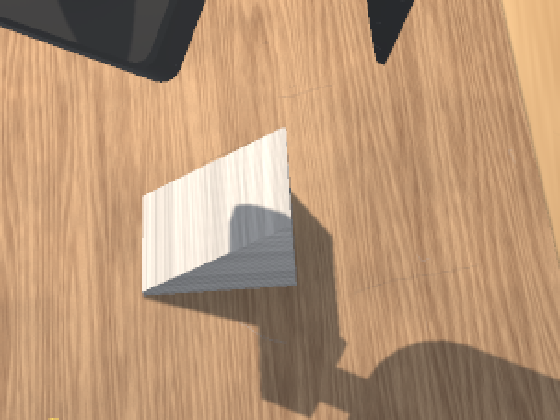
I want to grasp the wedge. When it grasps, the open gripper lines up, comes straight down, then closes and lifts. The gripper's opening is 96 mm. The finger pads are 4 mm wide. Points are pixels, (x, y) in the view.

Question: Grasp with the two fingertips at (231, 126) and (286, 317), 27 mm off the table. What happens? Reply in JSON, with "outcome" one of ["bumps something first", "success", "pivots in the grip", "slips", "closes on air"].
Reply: {"outcome": "success"}
